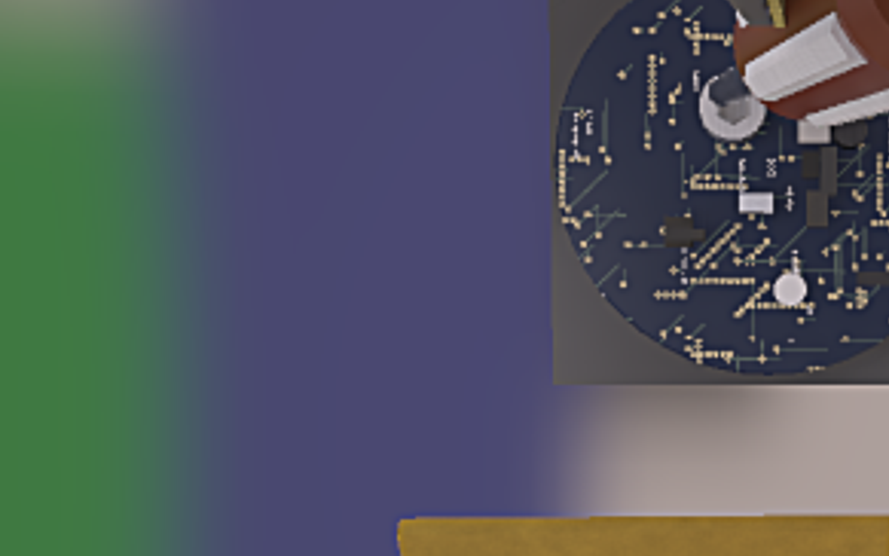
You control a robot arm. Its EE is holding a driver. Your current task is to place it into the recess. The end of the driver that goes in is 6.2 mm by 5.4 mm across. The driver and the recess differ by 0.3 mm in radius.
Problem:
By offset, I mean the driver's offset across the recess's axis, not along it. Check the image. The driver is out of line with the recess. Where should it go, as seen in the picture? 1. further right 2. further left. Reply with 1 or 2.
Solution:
1
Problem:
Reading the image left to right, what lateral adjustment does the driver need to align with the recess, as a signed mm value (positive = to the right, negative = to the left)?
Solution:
+1.9 mm
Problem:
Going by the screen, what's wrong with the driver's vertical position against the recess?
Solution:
It's low
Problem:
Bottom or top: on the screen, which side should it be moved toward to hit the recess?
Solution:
top
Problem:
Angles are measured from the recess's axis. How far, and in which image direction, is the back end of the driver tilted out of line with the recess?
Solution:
10° to the right
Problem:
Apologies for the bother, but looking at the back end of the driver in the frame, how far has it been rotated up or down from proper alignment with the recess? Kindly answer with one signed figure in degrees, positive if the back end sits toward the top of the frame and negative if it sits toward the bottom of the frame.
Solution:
-5°
